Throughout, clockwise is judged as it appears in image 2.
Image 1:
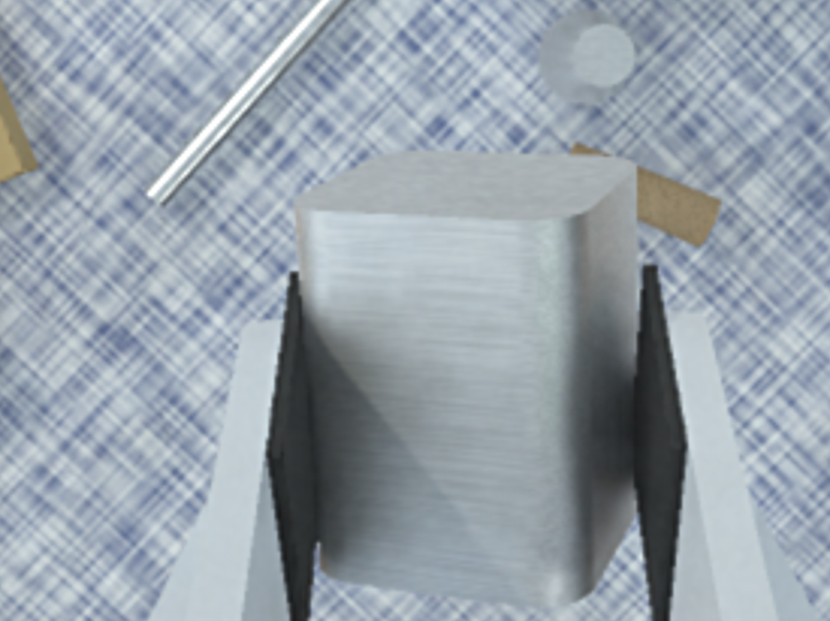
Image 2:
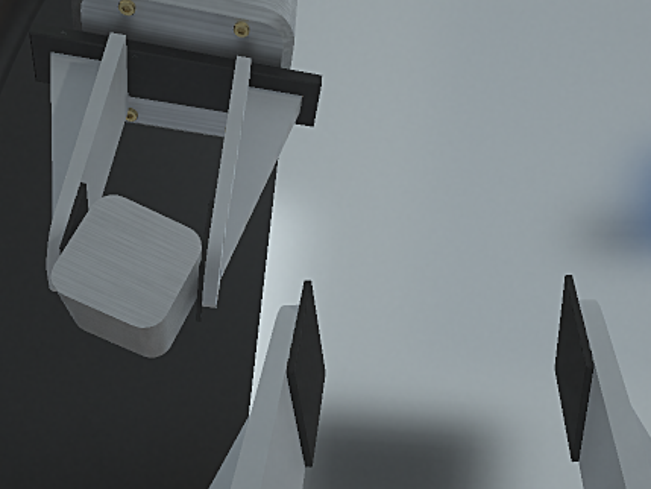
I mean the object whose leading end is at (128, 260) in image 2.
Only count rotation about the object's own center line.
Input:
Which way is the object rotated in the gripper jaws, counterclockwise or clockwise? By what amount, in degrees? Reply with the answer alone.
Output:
19° clockwise
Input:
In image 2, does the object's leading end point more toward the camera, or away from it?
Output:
Toward
